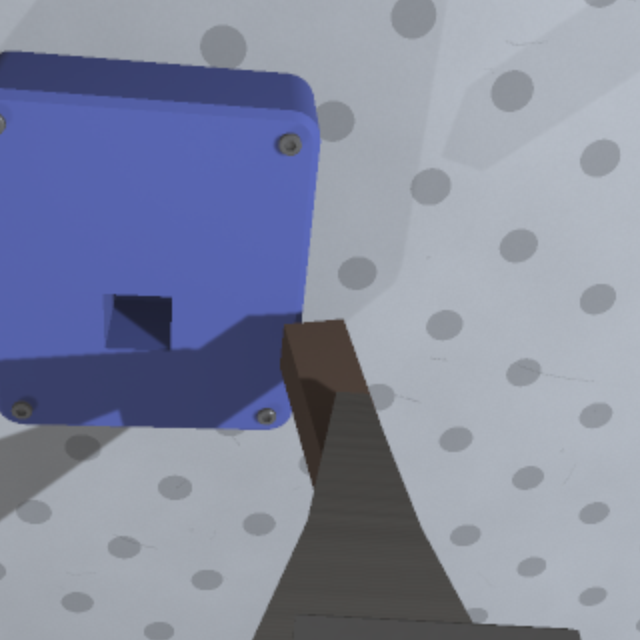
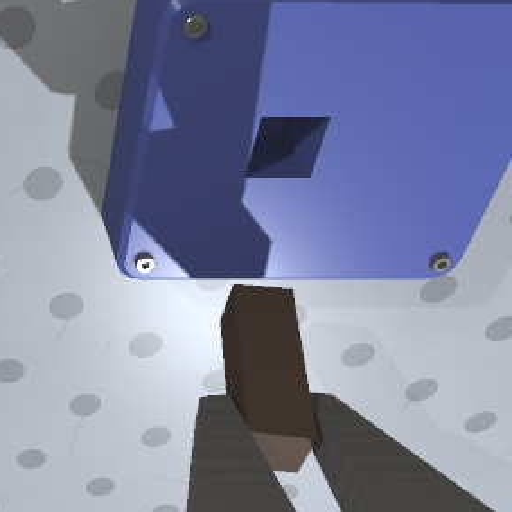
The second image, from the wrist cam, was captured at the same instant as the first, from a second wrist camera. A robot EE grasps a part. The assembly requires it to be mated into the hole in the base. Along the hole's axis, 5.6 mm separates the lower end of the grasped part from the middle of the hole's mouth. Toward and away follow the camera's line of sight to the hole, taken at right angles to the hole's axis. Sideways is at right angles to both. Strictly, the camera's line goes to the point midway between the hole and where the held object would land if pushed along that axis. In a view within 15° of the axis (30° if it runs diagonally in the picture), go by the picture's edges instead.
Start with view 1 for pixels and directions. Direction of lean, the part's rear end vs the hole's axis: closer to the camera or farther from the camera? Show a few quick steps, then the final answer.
Tip at (311, 342)
10 mm back along its center line: (323, 380)
If it were straight, that would be at (314, 374)
The difference has a component of 7.3 px farther from the camera
At about 4.23 px/mm, that's 7.3 / 4.23 = 1.7 mm
Its rear end leans asin(1.7 / 10) = 10° that way, so its tip points closer to the camera
Final answer: Farther
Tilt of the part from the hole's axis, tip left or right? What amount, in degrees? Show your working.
Tip at (311, 342)
10 mm back along its center line: (323, 380)
If it were straight, that would be at (314, 374)
The difference has a component of 9.3 px right
At about 5.32 px/mm, that's 9.3 / 5.32 = 1.7 mm
Its rear end leans asin(1.7 / 10) = 10° that way, so its tip points left
Final answer: Left, 10 deg
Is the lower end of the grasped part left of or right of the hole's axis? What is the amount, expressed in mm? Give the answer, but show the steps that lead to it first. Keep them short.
Tip at (311, 342), hole at (137, 323)
Gap along the axis ≈ 5.6 mm
Pushed straight in, it lands at (309, 326)
Its miss has a component of 171.6 px right
Scale that way ≈ 5.11 px/mm
Offset = 171.6 / 5.11 = 33.6 mm
Final answer: Right, 33.6 mm
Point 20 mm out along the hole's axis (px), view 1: (127, 387)
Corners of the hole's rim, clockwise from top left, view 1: (102, 293), (171, 296), (171, 350), (104, 348)
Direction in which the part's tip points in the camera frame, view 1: [-0.26, -0.70, 0.67]
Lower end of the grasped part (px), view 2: (255, 305)
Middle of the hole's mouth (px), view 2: (286, 147)
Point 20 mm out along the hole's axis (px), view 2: (326, 204)
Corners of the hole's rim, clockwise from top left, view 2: (261, 116), (330, 116), (310, 177), (244, 177)
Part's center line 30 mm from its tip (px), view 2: (270, 425)
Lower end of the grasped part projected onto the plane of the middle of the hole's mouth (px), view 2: (247, 288)
